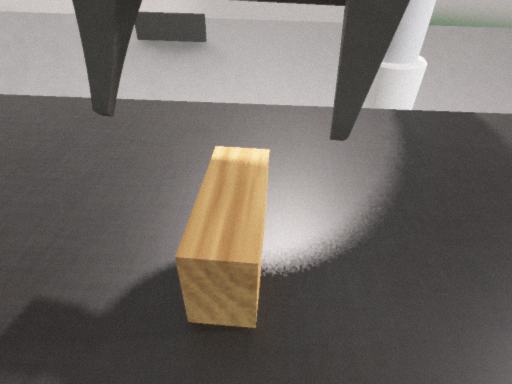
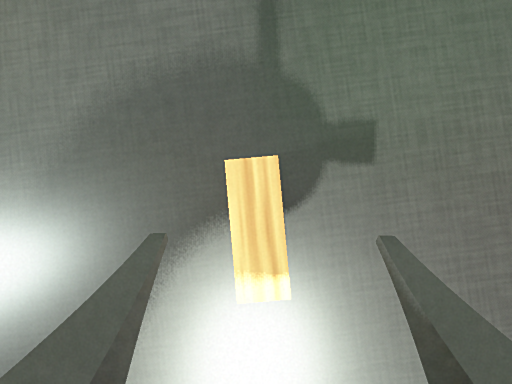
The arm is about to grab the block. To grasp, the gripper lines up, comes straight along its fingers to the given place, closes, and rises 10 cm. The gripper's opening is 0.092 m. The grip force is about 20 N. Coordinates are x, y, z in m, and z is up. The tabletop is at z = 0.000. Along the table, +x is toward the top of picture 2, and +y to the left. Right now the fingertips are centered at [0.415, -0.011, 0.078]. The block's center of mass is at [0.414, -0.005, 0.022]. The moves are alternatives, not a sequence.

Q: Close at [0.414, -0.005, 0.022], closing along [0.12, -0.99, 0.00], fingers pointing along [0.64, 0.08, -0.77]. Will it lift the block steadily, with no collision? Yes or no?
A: Yes

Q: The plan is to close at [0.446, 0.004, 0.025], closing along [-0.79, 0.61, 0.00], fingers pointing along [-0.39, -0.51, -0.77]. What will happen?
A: It slips out as the fingers close.

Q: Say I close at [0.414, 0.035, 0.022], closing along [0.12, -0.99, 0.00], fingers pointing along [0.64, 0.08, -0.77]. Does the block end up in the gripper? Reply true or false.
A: false

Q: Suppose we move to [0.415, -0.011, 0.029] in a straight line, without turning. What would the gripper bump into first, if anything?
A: Nothing

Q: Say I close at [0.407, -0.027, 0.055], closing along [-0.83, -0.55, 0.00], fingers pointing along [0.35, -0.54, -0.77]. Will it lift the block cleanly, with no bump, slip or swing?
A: No

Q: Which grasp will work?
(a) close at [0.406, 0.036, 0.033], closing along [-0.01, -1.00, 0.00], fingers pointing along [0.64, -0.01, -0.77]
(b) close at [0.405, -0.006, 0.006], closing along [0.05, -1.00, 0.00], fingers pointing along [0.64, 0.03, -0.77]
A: (b)

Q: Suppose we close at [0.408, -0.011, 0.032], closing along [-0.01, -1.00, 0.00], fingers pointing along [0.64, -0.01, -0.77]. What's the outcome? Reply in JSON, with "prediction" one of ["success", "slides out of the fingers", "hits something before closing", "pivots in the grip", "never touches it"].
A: {"prediction": "success"}

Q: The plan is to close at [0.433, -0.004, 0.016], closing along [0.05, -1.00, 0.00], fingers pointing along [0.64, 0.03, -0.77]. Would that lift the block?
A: Yes.

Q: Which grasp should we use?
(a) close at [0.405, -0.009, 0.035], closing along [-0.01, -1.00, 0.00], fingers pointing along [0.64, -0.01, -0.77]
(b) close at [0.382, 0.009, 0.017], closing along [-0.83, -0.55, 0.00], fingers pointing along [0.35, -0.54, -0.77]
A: (a)

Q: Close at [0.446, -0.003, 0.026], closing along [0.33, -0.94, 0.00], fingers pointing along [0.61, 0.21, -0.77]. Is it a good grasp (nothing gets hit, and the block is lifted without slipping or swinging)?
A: Yes
